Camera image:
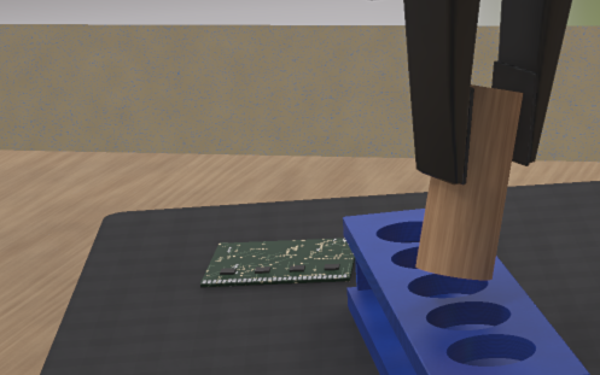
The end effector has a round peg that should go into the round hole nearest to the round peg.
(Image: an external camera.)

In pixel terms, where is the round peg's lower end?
[453, 272]
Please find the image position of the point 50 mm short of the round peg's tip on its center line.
[479, 118]
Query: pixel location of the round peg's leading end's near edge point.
[455, 277]
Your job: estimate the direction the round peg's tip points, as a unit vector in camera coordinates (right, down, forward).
[-0.16, 0.99, 0.00]
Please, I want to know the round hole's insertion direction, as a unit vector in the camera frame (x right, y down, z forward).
[0.04, 0.98, 0.22]
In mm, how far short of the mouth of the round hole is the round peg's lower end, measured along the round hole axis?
11.2 mm
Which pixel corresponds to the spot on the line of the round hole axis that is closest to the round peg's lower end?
[467, 281]
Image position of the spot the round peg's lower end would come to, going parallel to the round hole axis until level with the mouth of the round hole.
[455, 305]
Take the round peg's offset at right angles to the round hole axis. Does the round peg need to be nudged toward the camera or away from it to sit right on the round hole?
Toward it
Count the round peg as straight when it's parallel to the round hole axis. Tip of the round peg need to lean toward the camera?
No
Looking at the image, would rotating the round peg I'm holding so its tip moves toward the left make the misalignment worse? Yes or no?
Yes
